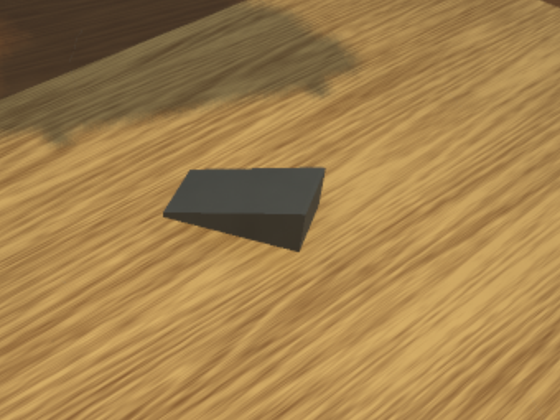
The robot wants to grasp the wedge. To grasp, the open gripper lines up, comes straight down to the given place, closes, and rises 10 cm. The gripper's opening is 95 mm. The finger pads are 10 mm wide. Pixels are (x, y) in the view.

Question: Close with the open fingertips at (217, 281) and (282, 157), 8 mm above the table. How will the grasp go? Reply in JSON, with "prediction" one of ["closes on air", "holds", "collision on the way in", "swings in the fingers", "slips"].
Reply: {"prediction": "holds"}
